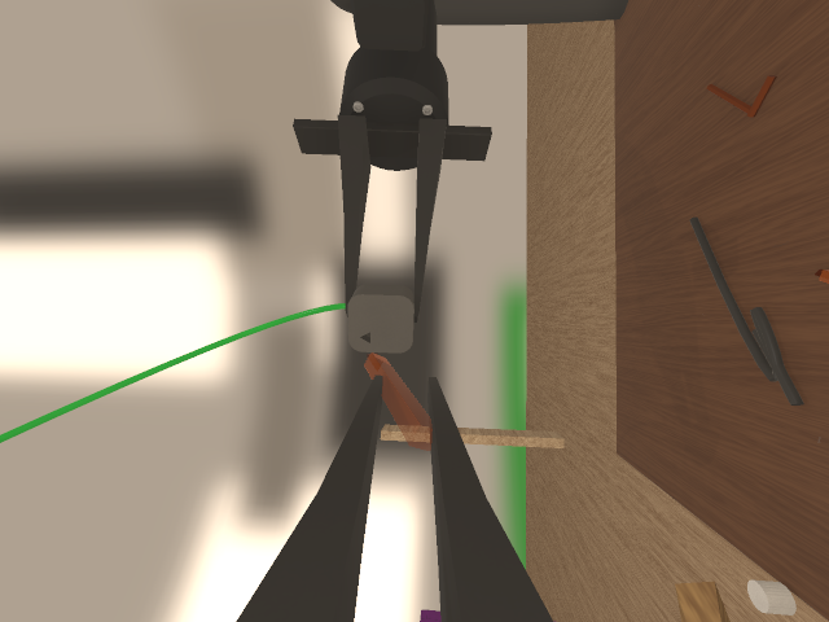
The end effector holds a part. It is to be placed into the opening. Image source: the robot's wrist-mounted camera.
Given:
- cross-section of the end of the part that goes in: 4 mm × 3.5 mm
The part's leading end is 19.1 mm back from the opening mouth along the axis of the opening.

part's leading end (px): (371, 355)
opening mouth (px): (366, 337)
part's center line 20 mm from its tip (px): (388, 383)
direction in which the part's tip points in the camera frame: [-0.38, -0.31, 0.87]
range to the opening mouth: 15.0 cm
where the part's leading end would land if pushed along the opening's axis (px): (376, 335)
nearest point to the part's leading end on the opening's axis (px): (360, 358)

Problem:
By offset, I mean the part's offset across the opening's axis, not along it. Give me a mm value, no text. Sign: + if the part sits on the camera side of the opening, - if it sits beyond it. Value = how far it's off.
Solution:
2

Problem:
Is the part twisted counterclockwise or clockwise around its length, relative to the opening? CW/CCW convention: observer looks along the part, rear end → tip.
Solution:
clockwise

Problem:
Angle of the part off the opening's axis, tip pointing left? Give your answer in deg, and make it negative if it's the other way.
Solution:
+21

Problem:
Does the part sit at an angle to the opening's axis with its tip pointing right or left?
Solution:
left
